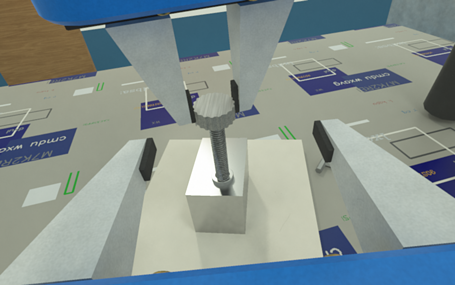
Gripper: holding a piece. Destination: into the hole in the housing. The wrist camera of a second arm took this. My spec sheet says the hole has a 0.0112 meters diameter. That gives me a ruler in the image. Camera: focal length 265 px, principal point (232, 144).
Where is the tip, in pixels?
(222, 176)

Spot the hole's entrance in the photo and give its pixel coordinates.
(222, 174)

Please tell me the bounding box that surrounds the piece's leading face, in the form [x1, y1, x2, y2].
[216, 171, 229, 181]

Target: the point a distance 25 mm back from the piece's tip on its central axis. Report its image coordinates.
(219, 152)

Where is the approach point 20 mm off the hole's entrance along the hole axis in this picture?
(219, 153)

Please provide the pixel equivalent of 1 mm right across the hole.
1.3

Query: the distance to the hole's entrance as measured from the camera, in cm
19.9 cm

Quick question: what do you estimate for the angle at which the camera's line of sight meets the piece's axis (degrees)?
38.9 degrees

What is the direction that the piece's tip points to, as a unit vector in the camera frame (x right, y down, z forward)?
[0.05, 0.71, 0.70]

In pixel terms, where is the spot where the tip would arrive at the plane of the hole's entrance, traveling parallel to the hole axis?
(222, 176)

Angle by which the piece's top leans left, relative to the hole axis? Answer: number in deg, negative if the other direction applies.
0.0

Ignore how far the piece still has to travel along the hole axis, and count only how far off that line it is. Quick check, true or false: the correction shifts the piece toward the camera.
False

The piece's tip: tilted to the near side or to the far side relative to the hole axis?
far side

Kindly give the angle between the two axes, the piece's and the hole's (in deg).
6.7 degrees
